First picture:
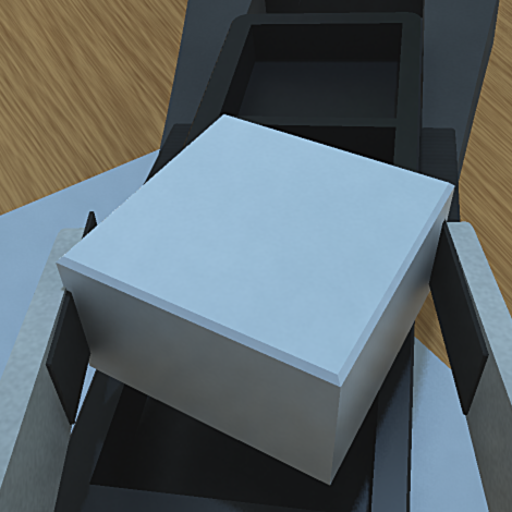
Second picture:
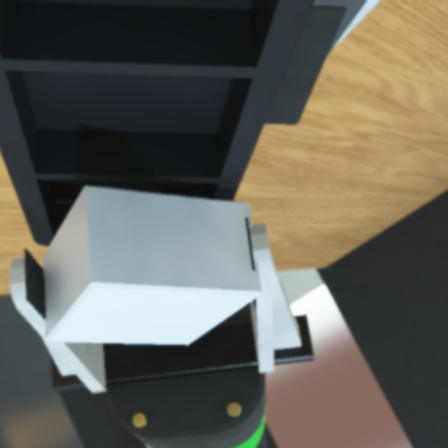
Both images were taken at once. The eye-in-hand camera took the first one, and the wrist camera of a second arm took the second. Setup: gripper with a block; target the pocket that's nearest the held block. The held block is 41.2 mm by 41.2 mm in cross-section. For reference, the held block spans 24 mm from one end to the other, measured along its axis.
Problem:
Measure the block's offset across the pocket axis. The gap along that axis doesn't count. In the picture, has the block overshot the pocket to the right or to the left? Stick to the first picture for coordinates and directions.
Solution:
It has overshot to the right.

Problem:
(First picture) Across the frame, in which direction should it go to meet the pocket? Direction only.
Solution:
left

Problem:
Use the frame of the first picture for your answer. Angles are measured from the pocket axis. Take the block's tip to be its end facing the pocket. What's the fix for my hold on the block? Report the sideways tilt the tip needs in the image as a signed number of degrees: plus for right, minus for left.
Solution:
7°

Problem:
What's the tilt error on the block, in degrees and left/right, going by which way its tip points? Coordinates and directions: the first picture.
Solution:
7° left

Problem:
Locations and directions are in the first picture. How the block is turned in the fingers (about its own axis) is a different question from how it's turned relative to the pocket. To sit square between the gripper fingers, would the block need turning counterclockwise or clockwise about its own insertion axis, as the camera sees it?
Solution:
Counterclockwise

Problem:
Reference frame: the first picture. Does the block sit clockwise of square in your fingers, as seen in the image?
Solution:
Yes

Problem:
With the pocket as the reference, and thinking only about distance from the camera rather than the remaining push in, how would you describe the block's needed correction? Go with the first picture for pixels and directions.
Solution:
Closer to the camera

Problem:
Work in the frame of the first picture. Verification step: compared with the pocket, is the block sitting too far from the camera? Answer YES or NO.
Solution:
YES

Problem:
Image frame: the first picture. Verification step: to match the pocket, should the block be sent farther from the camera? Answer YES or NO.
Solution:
NO

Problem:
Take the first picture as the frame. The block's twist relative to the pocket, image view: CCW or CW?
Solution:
CW

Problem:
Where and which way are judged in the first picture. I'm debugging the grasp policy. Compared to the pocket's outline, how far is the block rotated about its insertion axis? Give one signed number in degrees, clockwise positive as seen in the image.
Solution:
19°

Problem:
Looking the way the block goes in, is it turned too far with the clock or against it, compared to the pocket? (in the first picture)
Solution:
With it

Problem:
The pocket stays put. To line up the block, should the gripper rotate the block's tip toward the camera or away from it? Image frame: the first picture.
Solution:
Rotate the tip 3° away from the camera.

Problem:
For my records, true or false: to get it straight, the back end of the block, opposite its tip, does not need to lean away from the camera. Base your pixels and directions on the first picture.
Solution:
True
